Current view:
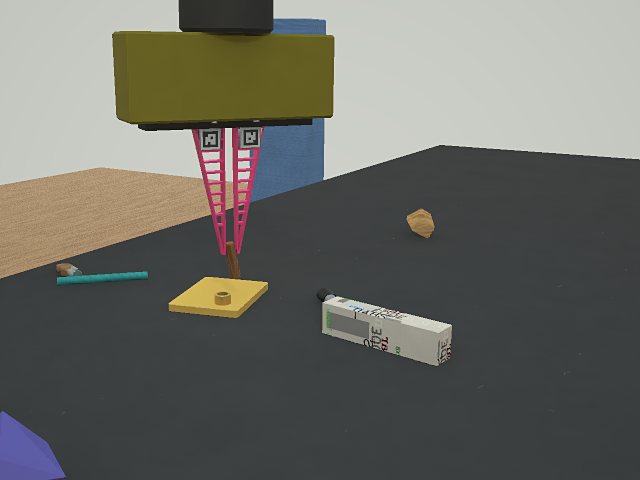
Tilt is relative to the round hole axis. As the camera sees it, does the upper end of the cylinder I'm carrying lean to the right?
No
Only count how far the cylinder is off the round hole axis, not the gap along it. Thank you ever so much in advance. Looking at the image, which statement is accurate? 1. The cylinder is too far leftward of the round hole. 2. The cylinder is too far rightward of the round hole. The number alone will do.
2
